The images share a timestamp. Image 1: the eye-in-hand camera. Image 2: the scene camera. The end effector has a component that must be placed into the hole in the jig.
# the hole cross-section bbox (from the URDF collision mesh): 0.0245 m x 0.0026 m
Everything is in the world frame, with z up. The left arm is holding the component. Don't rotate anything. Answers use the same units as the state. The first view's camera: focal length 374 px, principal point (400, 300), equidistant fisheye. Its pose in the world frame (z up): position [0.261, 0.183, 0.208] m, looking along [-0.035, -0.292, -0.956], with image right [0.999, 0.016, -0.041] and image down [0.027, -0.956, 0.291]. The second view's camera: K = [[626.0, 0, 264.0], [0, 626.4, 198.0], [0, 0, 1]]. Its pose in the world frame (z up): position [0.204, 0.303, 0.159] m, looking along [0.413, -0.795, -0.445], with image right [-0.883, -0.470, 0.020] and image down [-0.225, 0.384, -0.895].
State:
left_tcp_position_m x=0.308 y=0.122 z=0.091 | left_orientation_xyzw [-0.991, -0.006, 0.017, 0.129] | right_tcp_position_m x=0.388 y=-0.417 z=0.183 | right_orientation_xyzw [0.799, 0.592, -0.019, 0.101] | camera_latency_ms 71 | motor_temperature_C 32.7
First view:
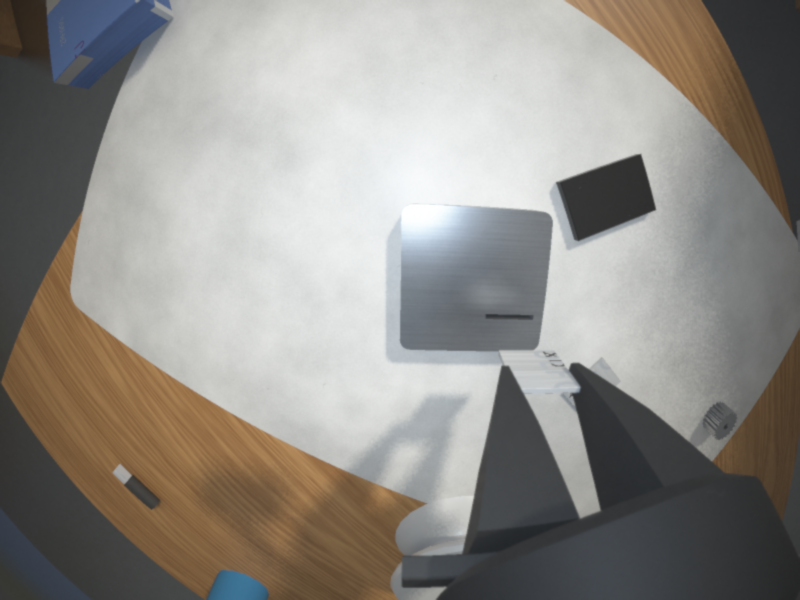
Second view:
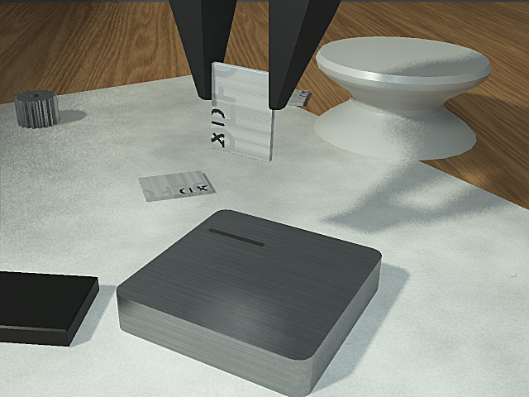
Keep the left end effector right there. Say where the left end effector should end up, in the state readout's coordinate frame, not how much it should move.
x=0.308 y=0.122 z=0.091
